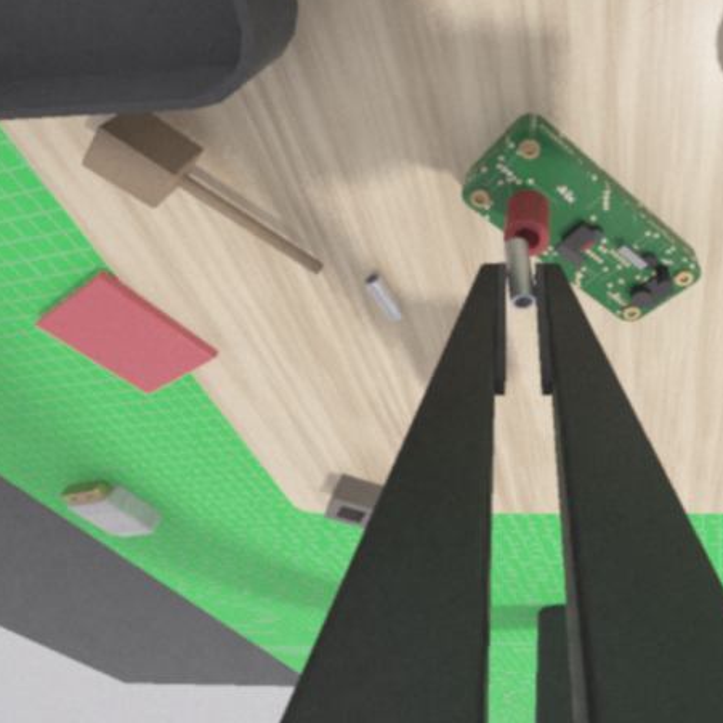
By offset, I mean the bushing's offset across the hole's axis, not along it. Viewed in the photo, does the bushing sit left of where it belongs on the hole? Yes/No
Yes

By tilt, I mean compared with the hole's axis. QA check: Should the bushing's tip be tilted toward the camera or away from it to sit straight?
The tip should be tilted 11° away from the camera.

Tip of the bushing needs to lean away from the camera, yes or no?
Yes

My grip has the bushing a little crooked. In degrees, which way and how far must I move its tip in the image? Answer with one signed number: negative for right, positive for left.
-10°

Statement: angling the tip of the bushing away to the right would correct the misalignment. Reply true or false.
true

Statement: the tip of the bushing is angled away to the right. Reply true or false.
false
